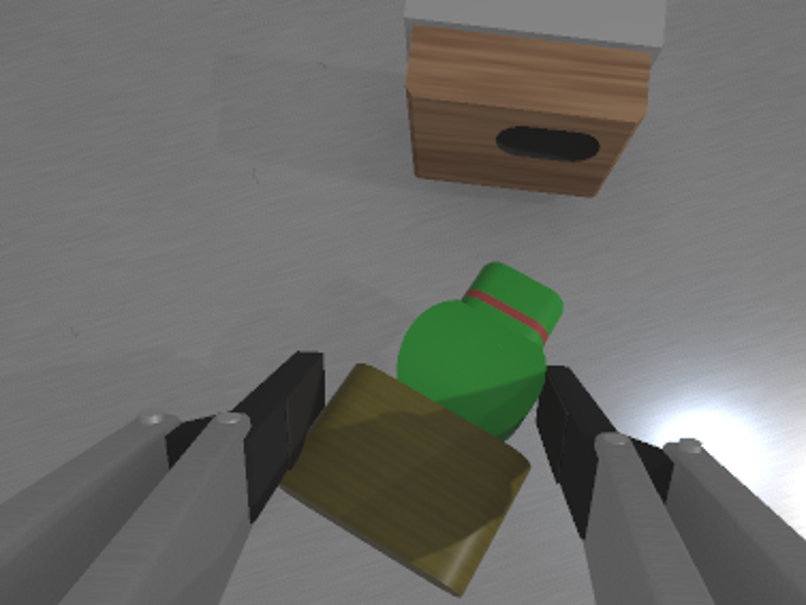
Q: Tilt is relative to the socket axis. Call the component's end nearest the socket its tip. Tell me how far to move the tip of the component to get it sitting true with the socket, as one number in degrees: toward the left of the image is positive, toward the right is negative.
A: 22°

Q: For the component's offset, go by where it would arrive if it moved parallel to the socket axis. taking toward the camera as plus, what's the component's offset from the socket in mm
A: -3 mm

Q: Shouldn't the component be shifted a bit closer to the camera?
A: Yes

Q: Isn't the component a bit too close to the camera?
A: No

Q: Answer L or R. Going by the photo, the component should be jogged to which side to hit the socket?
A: R

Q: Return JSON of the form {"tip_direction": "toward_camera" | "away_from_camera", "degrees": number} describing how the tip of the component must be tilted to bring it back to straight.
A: {"tip_direction": "toward_camera", "degrees": 20}

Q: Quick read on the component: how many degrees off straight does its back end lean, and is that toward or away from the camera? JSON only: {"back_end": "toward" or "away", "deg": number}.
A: {"back_end": "toward", "deg": 20}

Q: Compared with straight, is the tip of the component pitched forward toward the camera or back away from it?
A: The tip is pitched back away from the camera.
